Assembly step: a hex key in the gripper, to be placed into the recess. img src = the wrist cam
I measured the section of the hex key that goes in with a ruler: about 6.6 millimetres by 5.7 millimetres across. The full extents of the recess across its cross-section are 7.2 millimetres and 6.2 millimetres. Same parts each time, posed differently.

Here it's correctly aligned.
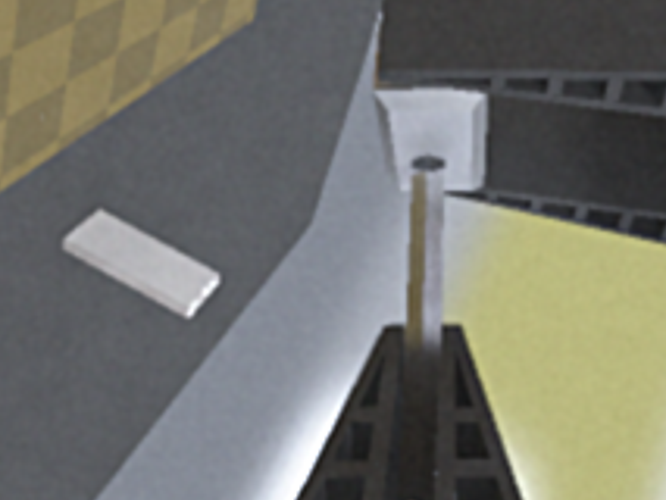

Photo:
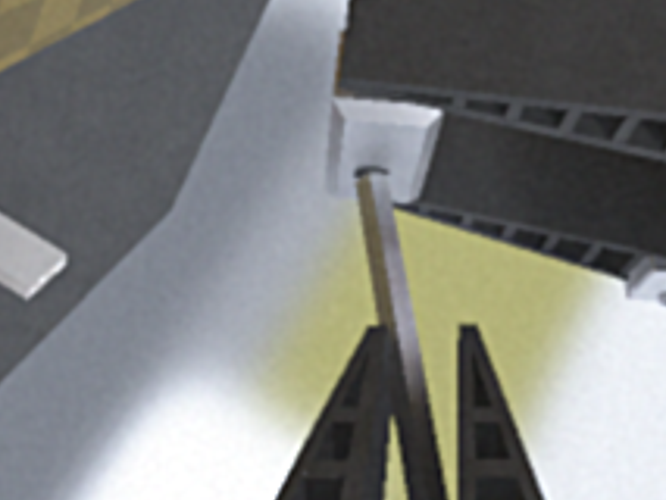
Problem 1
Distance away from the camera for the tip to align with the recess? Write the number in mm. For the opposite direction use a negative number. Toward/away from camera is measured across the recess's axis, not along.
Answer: 2
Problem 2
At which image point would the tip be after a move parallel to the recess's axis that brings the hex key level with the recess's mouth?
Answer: [372, 168]

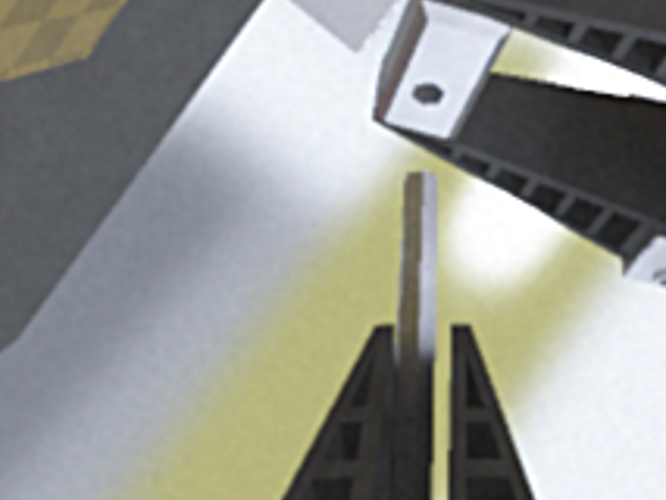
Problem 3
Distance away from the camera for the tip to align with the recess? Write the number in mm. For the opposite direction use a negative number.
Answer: 0
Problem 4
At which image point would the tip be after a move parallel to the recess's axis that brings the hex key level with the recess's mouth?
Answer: [427, 94]

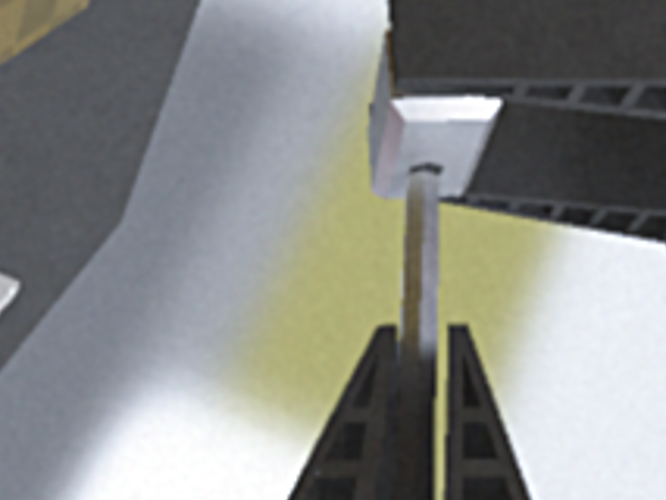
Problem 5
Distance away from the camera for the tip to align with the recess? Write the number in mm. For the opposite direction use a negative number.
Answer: -1
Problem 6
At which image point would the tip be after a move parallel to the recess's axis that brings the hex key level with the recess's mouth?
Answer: [422, 174]

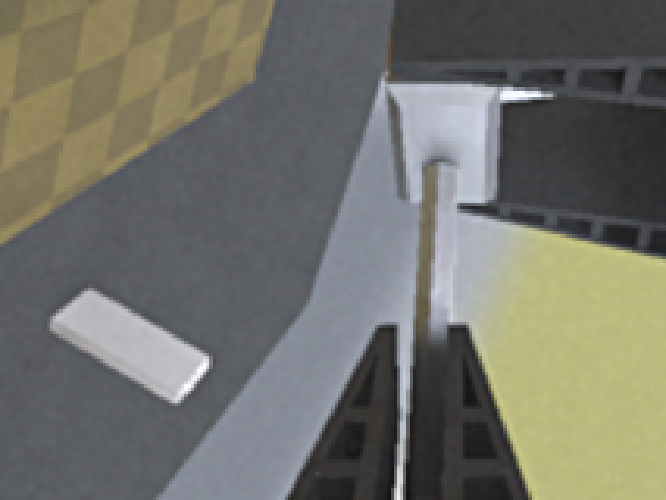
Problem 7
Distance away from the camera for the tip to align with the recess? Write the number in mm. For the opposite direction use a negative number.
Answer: 2
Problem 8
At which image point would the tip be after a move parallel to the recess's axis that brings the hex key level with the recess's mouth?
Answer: [441, 162]

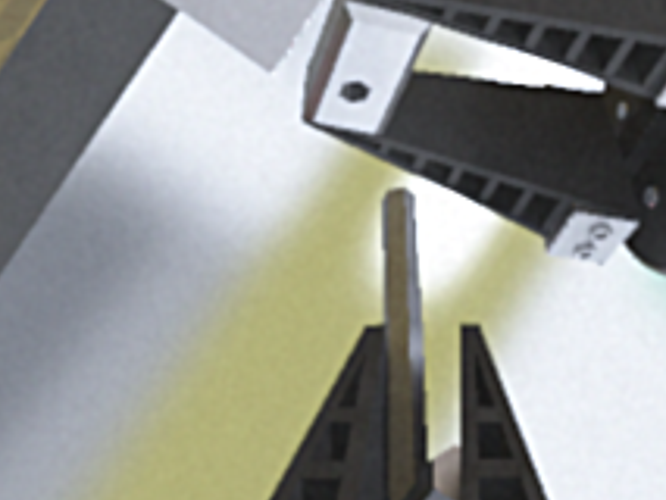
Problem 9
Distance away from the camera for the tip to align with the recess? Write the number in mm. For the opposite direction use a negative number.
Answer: -1
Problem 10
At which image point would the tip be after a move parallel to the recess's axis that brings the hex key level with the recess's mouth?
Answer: [396, 95]

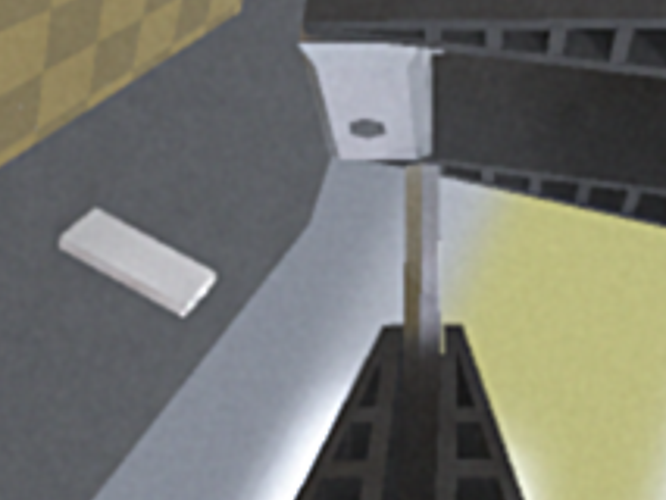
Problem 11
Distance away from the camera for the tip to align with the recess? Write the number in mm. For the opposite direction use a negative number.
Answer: -6
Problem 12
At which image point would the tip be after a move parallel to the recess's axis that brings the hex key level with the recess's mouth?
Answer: [423, 148]
